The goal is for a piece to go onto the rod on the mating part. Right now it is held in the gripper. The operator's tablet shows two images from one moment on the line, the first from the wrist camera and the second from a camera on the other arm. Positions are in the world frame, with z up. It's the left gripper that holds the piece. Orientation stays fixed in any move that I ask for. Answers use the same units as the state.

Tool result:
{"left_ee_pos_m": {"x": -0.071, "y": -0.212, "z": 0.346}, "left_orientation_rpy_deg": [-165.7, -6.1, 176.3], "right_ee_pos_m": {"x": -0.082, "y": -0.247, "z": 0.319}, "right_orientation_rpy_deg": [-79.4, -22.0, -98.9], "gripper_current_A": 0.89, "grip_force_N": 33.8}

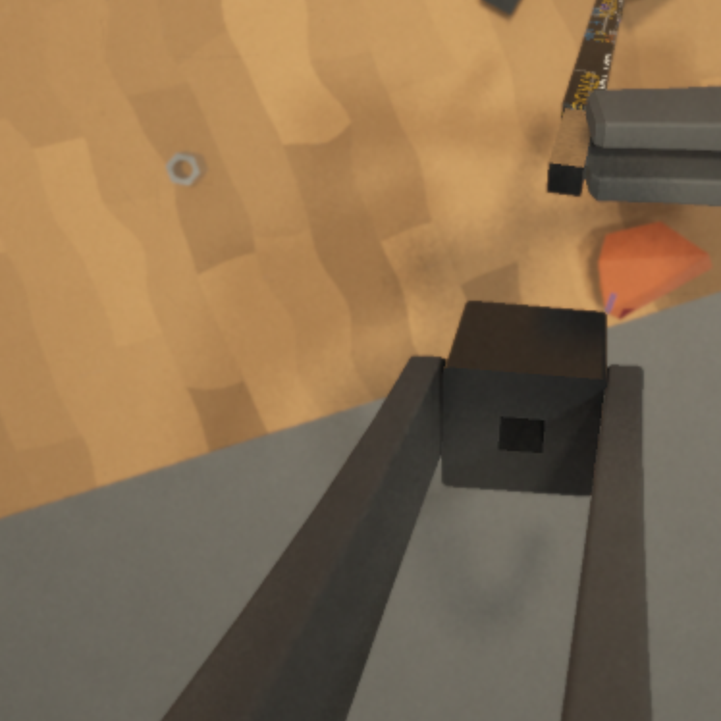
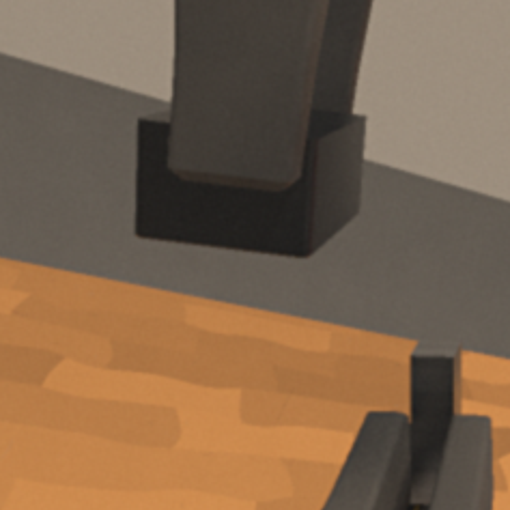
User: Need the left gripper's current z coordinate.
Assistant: 0.346 m
